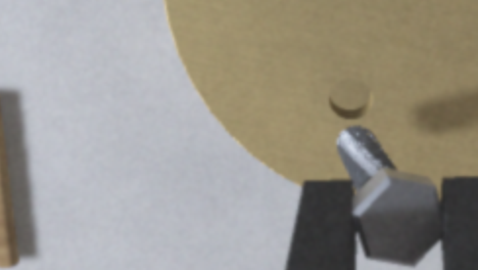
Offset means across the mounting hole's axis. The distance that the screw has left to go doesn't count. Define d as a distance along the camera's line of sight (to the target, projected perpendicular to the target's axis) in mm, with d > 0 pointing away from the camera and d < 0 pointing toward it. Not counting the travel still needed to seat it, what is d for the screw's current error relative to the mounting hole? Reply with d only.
6.0
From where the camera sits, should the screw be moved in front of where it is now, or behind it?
in front
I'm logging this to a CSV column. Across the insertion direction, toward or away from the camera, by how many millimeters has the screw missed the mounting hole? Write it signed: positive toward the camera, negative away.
-6.0
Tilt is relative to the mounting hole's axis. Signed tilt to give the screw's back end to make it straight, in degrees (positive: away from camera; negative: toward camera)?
+10°
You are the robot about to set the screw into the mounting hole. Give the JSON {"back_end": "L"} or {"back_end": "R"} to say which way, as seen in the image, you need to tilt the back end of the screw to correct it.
{"back_end": "L"}
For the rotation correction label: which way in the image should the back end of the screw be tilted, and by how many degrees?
Left, 6°
